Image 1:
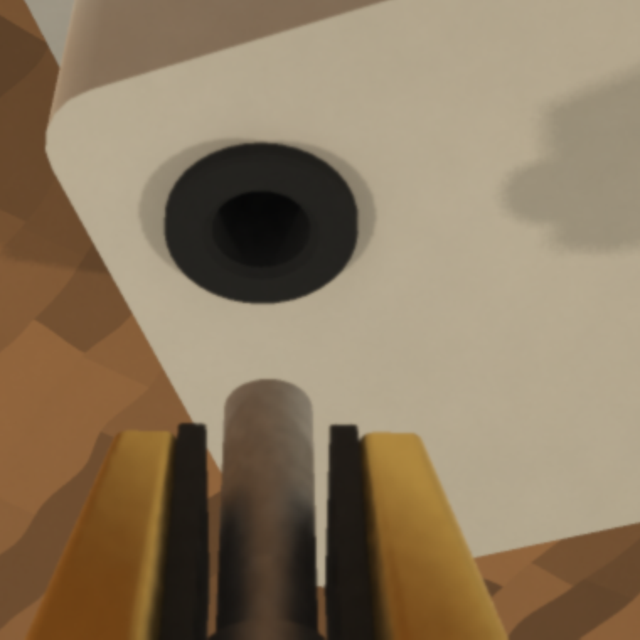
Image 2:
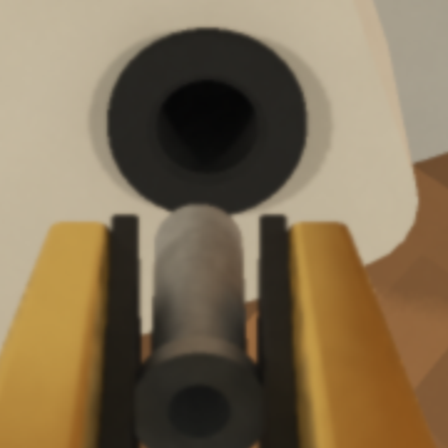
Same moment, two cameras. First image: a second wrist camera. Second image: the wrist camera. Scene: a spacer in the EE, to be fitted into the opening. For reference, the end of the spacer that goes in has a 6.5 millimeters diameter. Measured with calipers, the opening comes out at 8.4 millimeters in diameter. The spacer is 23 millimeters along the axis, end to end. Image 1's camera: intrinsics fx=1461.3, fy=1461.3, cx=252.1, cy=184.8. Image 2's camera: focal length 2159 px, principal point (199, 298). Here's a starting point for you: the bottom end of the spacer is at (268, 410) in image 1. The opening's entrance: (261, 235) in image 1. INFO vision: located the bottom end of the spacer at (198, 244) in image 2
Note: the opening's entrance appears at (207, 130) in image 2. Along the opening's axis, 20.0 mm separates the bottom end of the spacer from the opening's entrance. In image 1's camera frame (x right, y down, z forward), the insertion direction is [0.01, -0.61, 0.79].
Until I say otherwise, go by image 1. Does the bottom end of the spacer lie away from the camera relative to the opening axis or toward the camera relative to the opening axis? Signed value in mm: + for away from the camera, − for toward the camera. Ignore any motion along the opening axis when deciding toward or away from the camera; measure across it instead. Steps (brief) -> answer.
Image 1: tip at (268, 410), opening at (261, 235)
Image 2: tip at (198, 244), opening at (207, 130)
Let g be the gap along the axis, d the offset away from image 1's camera, and s the offset to the right in image 1
s ≈ 0.7 mm
In image 1 it looks 12.8 mm out along the axis: 0.64 g + 0.77 d = 12.8
In image 2 it looks 8.3 mm out along the axis: 0.41 g - 0.91 d - 0.01 s = 8.3
Solving: g = 20.1 mm, d = -0.1 mm
Answer: -0.1
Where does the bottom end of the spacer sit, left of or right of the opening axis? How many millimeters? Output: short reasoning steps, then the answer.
Tip at (268, 410), opening at (261, 235)
Gap along the axis ≈ 20.0 mm
Pushed straight in, it lands at (269, 235)
Its miss has a component of 8.1 px right
Scale that way ≈ 11.91 px/mm
Offset = 8.1 / 11.91 = 0.7 mm
Answer: right, 0.7 mm
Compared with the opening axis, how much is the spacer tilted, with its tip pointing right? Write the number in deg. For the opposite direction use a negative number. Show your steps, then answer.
Tip at (268, 410)
10 mm back along its center line: (267, 518)
If it were straight, that would be at (267, 518)
The difference has a component of 0.2 px left
At about 14.77 px/mm, that's 0.2 / 14.77 = 0.0 mm
Its rear end leans asin(0.0 / 10) = 0° that way
Answer: 0
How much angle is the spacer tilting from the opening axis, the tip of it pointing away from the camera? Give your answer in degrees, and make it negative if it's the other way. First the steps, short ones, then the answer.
Tip at (268, 410)
10 mm back along its center line: (267, 518)
If it were straight, that would be at (267, 518)
The difference has a component of 0.0 px toward the camera
At about 9.62 px/mm, that's 0.0 / 9.62 = 0.0 mm
Its rear end leans asin(0.0 / 10) = 0° that way
Answer: 0
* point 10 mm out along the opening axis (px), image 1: (260, 316)
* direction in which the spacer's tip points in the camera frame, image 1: [0.01, -0.61, 0.79]
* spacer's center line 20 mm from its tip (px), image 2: (199, 385)
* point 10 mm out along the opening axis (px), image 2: (207, 184)
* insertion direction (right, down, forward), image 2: [0.00, -0.48, 0.88]
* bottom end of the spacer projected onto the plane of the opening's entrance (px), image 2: (198, 131)
